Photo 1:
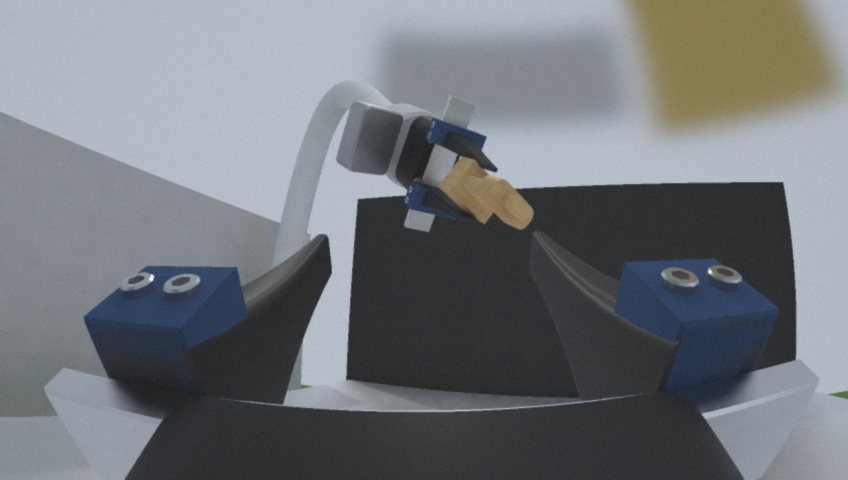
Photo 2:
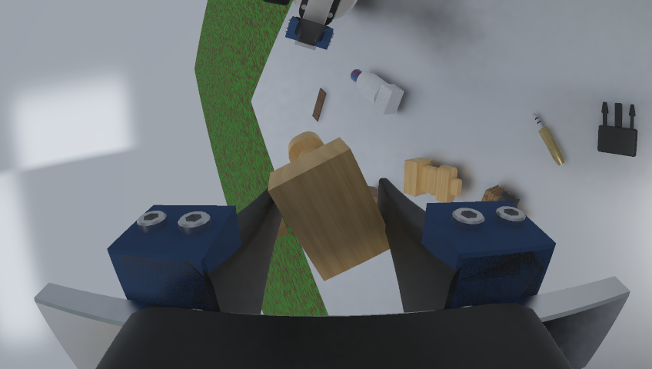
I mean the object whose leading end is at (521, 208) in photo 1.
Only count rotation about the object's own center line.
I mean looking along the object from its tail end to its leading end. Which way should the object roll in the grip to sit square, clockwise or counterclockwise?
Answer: Clockwise
